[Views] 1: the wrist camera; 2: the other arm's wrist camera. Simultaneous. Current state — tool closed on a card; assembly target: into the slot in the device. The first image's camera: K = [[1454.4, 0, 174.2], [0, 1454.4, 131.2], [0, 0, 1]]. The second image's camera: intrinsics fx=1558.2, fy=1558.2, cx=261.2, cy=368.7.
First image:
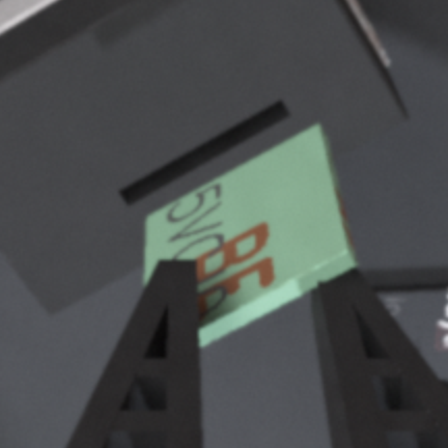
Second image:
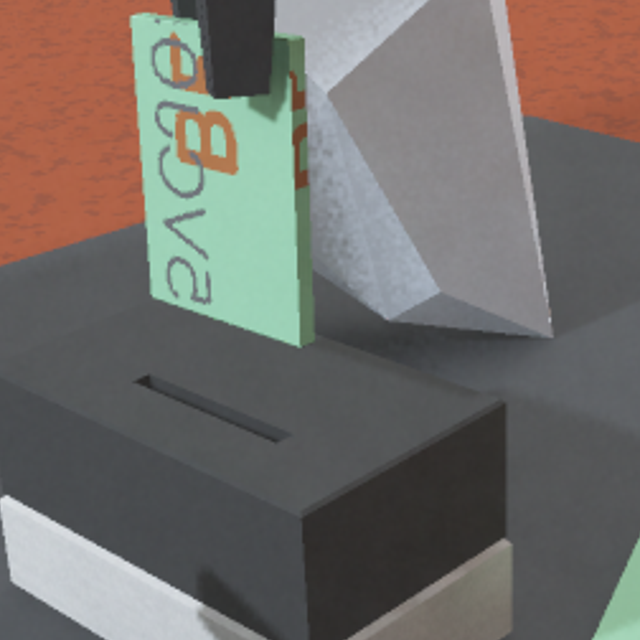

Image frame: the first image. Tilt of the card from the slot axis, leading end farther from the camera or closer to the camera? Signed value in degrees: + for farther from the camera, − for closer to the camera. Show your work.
Leading end at [235, 176]
30 mm back along its center line: [247, 302]
If it were straight, that would be at [259, 310]
The difference has a component of 8.9 px closer to the camera
At about 8.32 px/mm, that's 8.9 / 8.32 = 1.1 mm
Its back end leans asin(1.1 / 30) = 2° that way, so its leading end points farther from the camera
So: +2
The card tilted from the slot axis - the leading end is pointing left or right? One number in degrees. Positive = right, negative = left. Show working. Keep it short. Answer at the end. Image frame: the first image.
Leading end at [235, 176]
30 mm back along its center line: [247, 302]
If it were straight, that would be at [259, 310]
The difference has a component of 10.5 px left
At about 9.8 px/mm, that's 10.5 / 9.8 = 1.1 mm
Its back end leans asin(1.1 / 30) = 2° that way, so its leading end points right
So: +2
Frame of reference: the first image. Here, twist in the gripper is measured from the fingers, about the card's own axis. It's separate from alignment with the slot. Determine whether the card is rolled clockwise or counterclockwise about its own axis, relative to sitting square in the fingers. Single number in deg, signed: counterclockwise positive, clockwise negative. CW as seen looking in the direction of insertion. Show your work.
Across its leading end, its midline runs from [151, 222] to [322, 129]
Square in the fingers, that would run from [136, 176] to [335, 176]
So it's rolled about 31° counterclockwise
So: +31
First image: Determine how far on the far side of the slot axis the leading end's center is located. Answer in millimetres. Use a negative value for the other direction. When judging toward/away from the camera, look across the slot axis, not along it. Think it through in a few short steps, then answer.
The first image: leading end at [235, 176], slot at [203, 153]
The second image: leading end at [229, 319], slot at [209, 406]
Let g be the gap along the axis, d the offset away from the first image's camera, and s the offset to the right in the first image
s ≈ 3.5 mm
In the first image it looks 3.3 mm out along the axis: 0.44 g + 0.9 d - 0.02 s = 3.3
In the second image it looks 9.3 mm out along the axis: 0.9 g - 0.13 d - 0.43 s = 9.3
Solving: g = 11.7 mm, d = -2.0 mm
So: -2.0
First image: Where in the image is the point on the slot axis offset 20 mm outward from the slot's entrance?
[213, 229]
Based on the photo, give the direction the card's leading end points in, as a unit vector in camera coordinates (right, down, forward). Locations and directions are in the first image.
[0.00, -0.40, 0.92]
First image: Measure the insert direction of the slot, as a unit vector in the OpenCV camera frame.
[-0.04, -0.43, 0.90]
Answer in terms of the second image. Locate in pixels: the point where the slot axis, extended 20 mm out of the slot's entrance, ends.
[195, 242]
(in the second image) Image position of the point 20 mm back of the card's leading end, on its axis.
[219, 140]
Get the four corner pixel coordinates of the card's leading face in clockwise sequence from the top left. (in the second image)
[152, 298], [166, 293], [314, 342], [300, 348]
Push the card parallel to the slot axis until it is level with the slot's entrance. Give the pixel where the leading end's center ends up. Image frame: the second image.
[237, 415]
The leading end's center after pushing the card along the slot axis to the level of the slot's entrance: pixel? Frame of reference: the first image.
[228, 135]
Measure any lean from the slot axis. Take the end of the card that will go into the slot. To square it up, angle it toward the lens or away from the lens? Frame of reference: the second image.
Away from the lens
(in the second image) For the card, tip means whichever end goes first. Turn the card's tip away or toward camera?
away
